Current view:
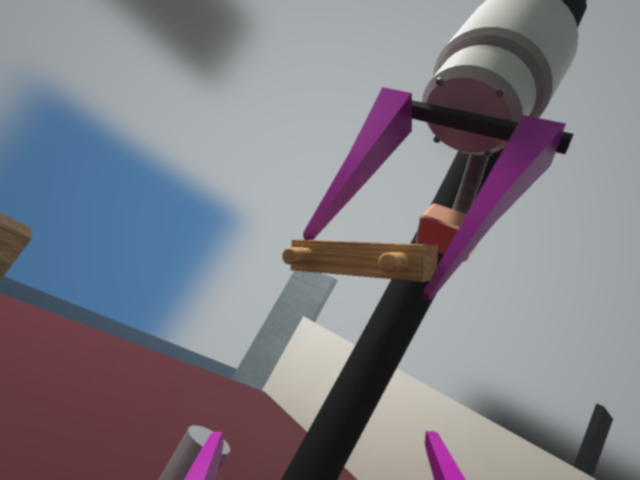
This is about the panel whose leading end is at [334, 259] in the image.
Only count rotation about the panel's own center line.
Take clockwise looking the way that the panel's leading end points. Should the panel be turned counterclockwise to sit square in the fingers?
Yes
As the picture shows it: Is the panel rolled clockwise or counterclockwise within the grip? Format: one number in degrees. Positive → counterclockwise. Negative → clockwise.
+20
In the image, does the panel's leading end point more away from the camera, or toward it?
Toward
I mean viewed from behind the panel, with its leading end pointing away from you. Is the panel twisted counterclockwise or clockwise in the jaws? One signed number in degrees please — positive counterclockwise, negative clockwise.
-20
